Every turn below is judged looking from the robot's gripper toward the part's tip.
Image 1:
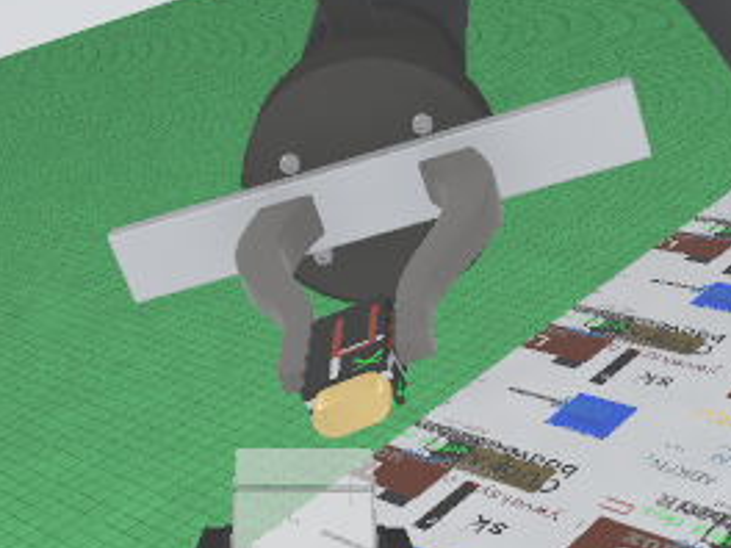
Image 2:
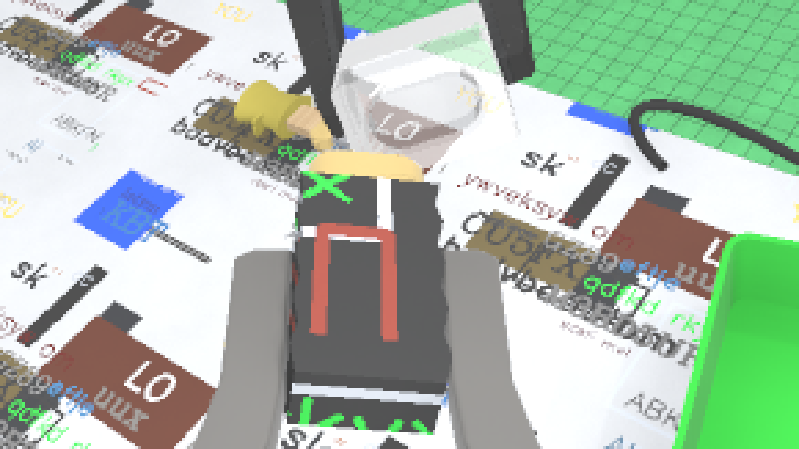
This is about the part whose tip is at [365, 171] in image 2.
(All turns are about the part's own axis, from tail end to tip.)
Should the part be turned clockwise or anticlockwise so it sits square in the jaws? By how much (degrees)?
anticlockwise, 7.2°
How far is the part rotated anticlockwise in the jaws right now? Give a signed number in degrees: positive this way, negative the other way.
-7.2
